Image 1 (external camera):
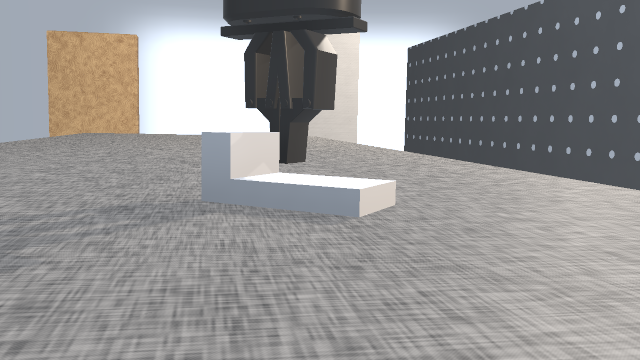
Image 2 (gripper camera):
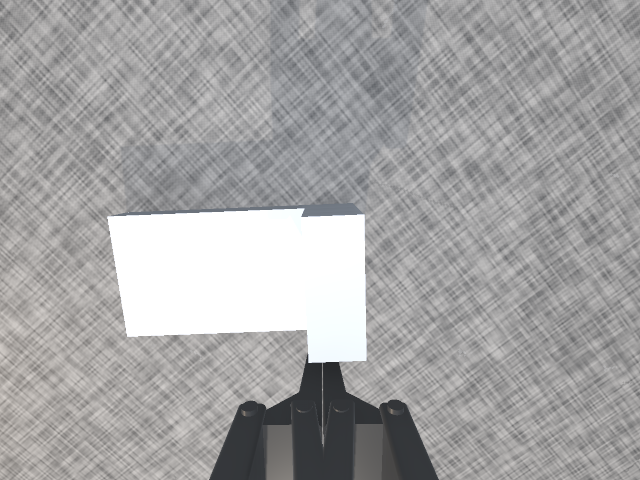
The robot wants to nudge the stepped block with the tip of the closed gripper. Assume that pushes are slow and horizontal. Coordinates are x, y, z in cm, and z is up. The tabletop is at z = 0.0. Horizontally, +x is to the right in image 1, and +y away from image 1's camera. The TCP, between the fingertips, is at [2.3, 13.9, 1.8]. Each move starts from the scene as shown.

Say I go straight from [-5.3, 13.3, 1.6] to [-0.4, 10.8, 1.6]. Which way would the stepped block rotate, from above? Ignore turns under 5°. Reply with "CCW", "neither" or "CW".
neither

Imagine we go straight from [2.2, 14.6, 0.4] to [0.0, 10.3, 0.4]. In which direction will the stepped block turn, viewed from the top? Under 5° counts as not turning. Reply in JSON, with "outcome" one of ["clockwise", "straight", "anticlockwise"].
{"outcome": "anticlockwise"}

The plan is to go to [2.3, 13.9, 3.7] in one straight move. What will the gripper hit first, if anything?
Nothing

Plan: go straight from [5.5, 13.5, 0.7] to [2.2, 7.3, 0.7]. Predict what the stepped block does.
It slides, and turns clockwise by about 40° (seen from above).

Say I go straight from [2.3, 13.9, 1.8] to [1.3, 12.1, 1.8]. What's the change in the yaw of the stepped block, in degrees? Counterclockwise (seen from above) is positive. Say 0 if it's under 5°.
13

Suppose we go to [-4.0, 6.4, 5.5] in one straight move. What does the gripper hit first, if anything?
The stepped block

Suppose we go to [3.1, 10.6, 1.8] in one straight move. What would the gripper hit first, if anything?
The stepped block

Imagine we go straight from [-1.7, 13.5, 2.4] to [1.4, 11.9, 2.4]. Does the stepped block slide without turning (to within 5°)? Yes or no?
No

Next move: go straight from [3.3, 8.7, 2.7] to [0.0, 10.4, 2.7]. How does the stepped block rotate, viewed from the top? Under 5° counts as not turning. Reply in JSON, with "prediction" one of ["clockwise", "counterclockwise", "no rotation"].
{"prediction": "no rotation"}
